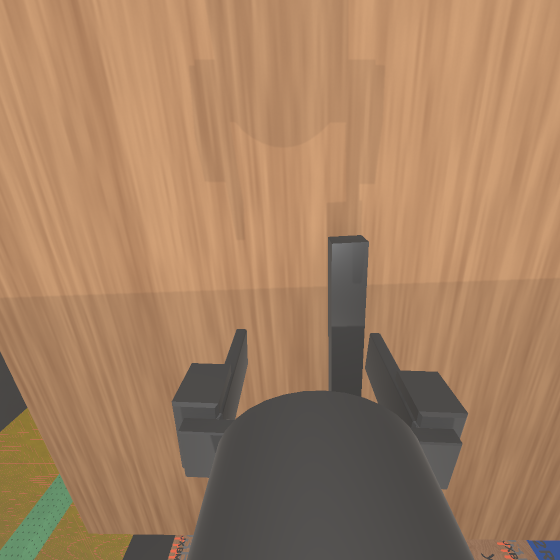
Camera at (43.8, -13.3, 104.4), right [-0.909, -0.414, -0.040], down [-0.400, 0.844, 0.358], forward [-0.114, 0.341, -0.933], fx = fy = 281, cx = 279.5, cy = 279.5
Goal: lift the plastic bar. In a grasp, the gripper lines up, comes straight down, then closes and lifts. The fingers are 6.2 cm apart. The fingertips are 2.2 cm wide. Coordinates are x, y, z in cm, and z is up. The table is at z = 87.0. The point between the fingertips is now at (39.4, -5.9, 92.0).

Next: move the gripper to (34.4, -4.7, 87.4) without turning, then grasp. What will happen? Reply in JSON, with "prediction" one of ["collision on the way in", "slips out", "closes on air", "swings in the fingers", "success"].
{"prediction": "success"}

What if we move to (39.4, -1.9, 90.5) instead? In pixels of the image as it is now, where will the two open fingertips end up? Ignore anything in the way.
(226, 382) and (326, 386)

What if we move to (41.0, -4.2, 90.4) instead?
(216, 341) and (321, 345)
